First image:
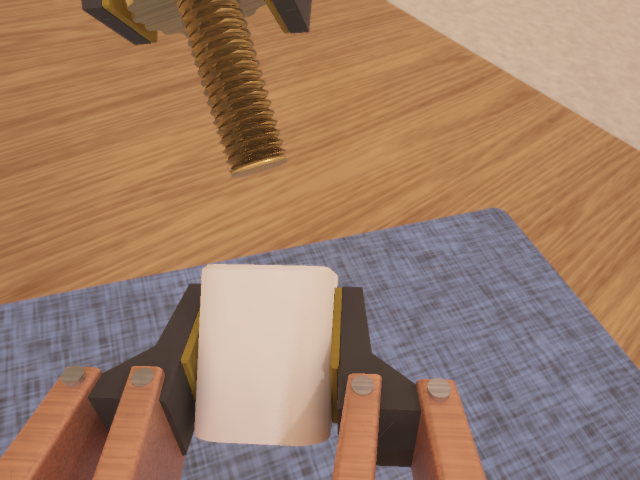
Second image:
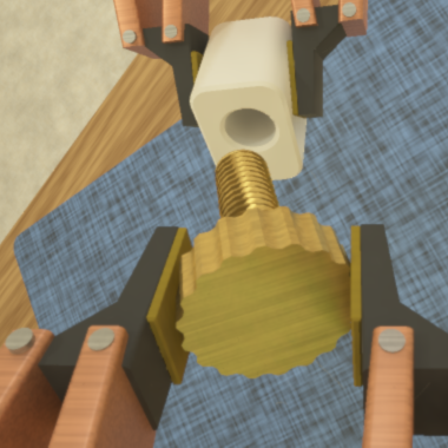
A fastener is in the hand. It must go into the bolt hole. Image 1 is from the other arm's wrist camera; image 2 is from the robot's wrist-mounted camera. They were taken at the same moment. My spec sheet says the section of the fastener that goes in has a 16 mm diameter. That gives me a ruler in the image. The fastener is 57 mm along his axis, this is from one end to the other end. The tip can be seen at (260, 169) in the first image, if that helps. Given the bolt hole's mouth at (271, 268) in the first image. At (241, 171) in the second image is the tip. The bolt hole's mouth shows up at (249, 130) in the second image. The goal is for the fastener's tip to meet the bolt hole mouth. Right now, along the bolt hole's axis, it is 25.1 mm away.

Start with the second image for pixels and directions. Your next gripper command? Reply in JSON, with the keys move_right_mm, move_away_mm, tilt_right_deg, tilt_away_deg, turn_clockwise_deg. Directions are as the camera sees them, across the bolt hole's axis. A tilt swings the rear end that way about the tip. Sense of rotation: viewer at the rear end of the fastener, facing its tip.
{"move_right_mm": 0.1, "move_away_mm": 7.0, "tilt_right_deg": -12, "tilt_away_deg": 17, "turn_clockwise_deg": 0}
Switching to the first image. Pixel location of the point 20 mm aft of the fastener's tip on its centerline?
(236, 93)
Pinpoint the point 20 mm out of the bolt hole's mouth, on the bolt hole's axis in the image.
(273, 193)
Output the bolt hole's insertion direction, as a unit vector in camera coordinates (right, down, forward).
[-0.02, 0.99, -0.10]
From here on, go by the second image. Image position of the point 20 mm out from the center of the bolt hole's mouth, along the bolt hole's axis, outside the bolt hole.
(241, 174)
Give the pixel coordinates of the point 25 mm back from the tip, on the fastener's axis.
(252, 223)
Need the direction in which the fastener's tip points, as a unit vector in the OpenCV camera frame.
[-0.23, -0.52, 0.82]
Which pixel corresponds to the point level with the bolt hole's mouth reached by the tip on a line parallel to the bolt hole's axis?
(252, 115)
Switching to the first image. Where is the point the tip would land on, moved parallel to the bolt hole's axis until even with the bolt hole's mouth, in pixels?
(256, 266)
